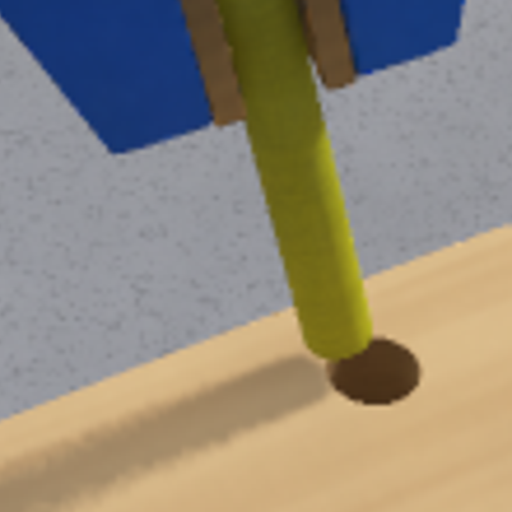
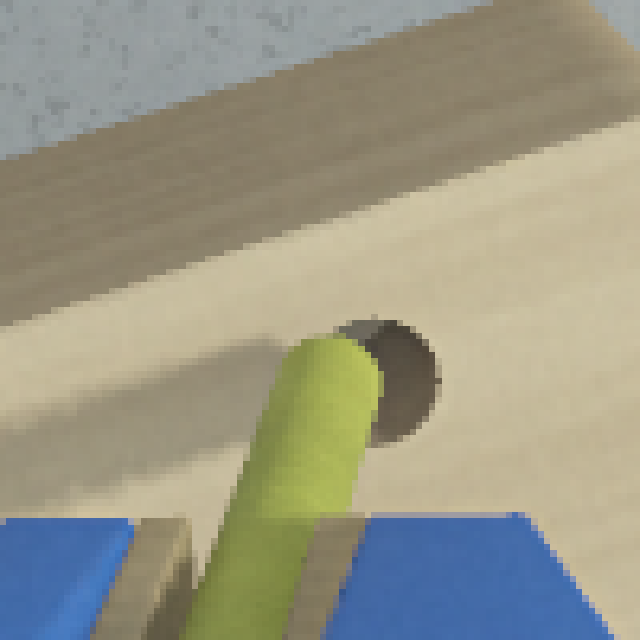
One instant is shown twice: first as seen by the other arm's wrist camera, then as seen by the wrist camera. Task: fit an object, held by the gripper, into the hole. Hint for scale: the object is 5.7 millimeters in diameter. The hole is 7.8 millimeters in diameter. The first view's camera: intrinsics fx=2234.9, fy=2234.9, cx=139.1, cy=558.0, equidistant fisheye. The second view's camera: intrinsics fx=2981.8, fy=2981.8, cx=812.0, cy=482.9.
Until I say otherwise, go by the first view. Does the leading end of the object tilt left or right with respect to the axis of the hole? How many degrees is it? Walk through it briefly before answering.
Leading end at (338, 332)
30 mm back along its center line: (268, 61)
If it were straight, that would be at (358, 38)
The difference has a component of 87.6 px left
At about 14.14 px/mm, that's 87.6 / 14.14 = 6.2 mm
Its rear end leans asin(6.2 / 30) = 12° that way, so its leading end points right
Answer: 12° right

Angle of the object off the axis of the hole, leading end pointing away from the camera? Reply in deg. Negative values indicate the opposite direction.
5

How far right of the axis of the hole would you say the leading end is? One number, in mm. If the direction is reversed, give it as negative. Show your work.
Leading end at (338, 332), hole at (373, 370)
Gap along the axis ≈ 3.6 mm
Pushed straight in, it lands at (335, 363)
Its miss has a component of 38.3 px left
Scale that way ≈ 12.27 px/mm
Offset = 38.3 / 12.27 = 3.1 mm
Answer: -3.1

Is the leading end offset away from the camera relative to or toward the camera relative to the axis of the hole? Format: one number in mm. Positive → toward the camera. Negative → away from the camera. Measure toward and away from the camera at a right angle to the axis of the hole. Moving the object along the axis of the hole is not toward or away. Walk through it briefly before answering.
The first view: leading end at (338, 332), hole at (373, 370)
The second view: leading end at (329, 383), hole at (372, 383)
Let g be the gap along the axis, d the offset away from the first view's camera, and s the offset to the right in the first view
s ≈ -3.1 mm
In the first view it looks 2.8 mm out along the axis: 0.69 g + 0.72 d + 0.01 s = 2.8
In the second view it looks -0.9 mm out along the axis: 0.34 g - 0.74 d + 0.58 s = -0.9
Solving: g = 3.6 mm, d = 0.5 mm
Answer: -0.5

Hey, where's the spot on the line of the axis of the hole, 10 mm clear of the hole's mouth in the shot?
(381, 282)

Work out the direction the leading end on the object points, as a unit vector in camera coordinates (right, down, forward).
[0.23, 0.56, 0.79]

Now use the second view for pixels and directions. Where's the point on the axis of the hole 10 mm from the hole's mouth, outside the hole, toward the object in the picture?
(396, 442)

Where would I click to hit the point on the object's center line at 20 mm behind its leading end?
(285, 520)

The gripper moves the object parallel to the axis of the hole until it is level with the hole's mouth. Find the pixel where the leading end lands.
(321, 362)
